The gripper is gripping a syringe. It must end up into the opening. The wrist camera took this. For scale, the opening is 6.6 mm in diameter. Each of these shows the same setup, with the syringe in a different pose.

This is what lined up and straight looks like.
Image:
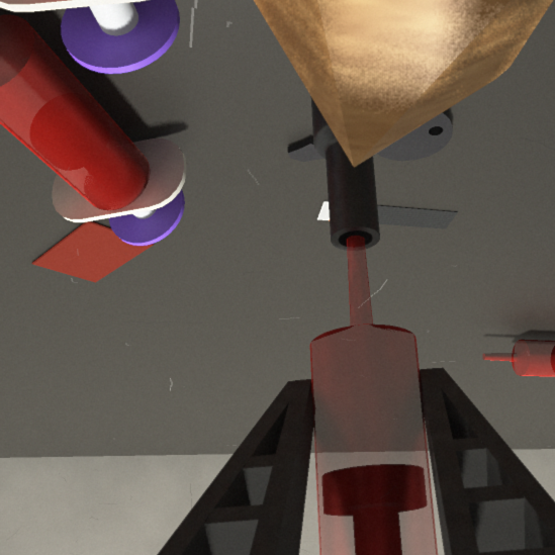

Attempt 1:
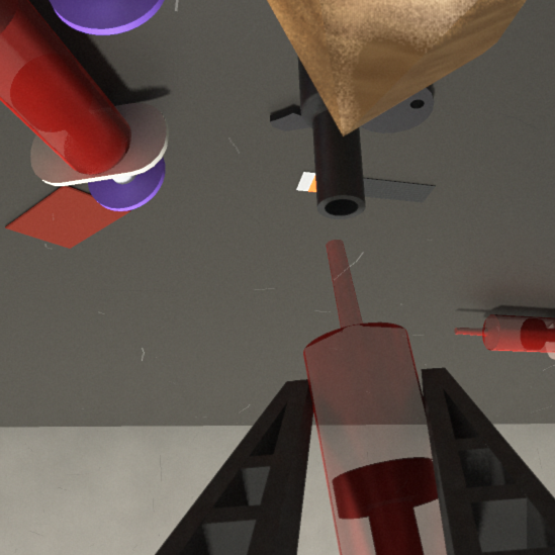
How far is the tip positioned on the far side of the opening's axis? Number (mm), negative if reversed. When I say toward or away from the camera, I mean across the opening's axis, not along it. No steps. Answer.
-0.4
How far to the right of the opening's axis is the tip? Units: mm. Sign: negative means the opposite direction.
-1.8
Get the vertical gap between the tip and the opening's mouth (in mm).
7.8 mm

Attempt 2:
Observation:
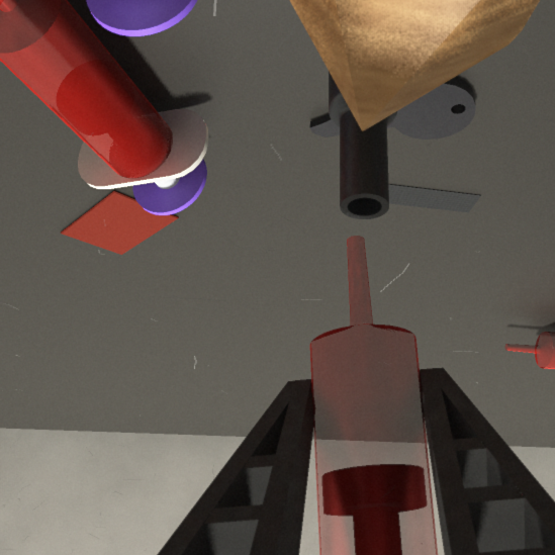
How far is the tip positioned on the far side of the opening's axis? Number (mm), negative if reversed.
1.8
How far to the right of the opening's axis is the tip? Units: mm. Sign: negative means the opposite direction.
-1.8
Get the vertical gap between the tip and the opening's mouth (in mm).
6.0 mm

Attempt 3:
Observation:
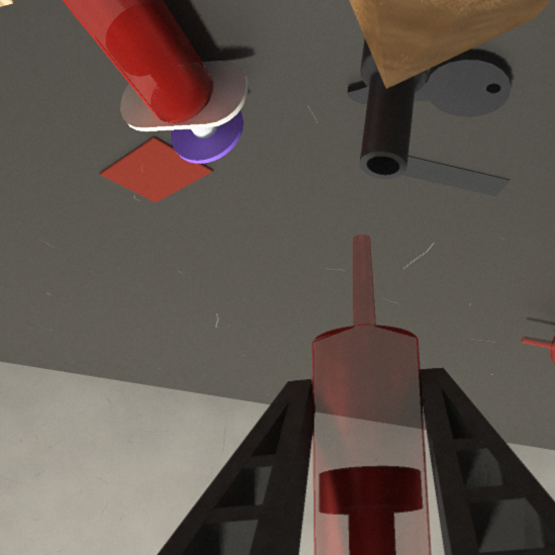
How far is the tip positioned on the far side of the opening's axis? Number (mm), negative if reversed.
-0.1
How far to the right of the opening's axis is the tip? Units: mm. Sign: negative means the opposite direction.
-2.5
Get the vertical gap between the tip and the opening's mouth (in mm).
16.4 mm

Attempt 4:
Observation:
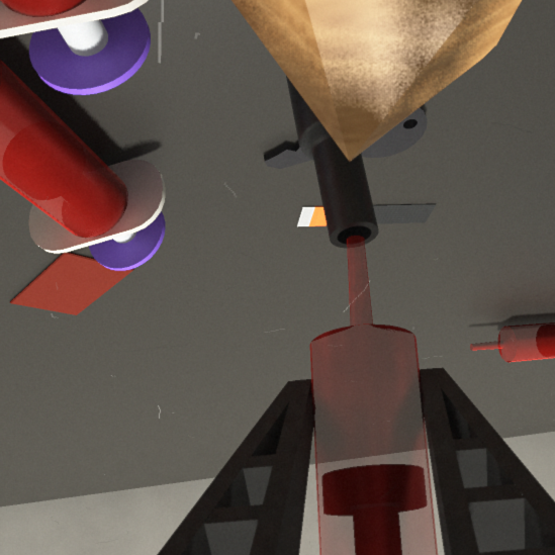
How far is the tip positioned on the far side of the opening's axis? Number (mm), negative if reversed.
1.2
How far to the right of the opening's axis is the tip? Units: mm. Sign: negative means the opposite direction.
0.1
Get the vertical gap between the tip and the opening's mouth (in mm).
0.4 mm

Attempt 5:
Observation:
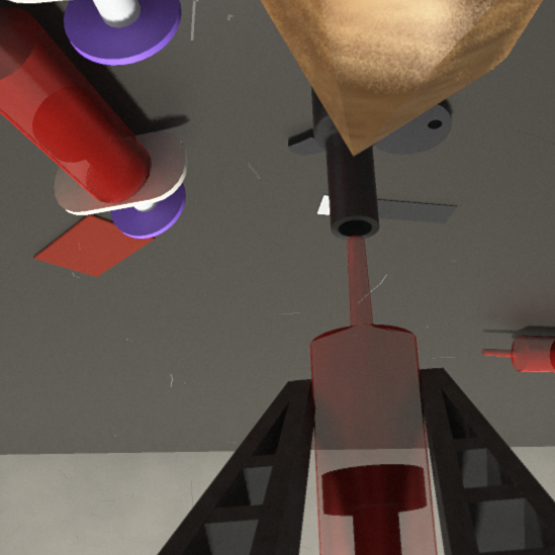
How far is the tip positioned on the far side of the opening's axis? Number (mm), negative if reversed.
-0.7
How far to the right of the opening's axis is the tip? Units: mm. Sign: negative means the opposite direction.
0.0
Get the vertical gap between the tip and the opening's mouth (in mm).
2.8 mm

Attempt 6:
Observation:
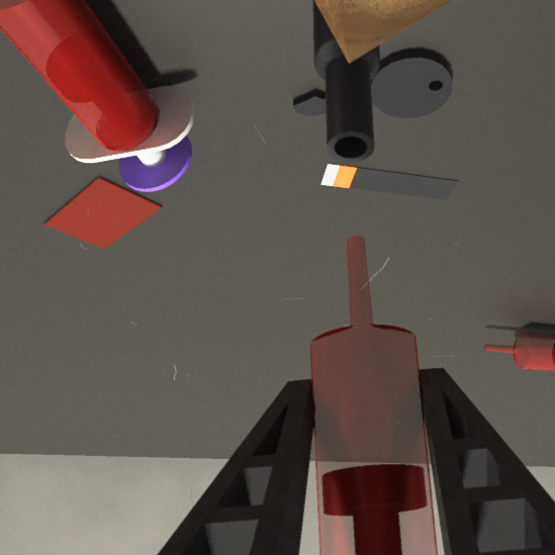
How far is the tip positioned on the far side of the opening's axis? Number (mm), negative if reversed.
2.5
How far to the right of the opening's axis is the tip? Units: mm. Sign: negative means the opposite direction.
0.2
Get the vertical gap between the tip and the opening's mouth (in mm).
19.6 mm

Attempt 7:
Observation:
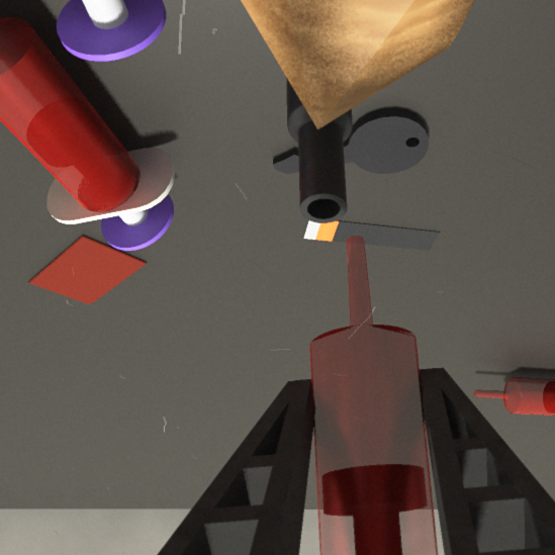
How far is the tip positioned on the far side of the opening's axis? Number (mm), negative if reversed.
-2.7
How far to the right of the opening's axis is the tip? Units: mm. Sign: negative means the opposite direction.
5.8
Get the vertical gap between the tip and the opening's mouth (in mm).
9.6 mm
